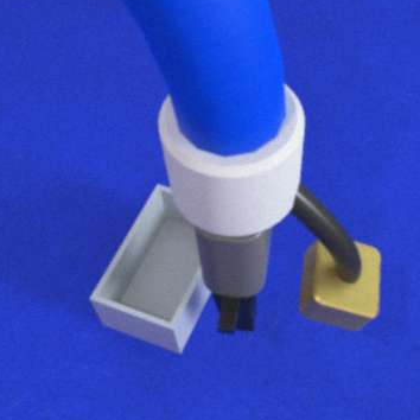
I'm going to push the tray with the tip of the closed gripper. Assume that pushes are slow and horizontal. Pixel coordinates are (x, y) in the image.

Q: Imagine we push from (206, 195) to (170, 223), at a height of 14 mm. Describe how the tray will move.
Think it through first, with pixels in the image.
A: In the image, it goes mostly left.
The center of mass is at (169, 270).
The push's line passes above the center of mass.
Pushing left, above the center of mass, turns it counterclockwise.
Answer: It slides, and turns counterclockwise by about 15° (seen from above).
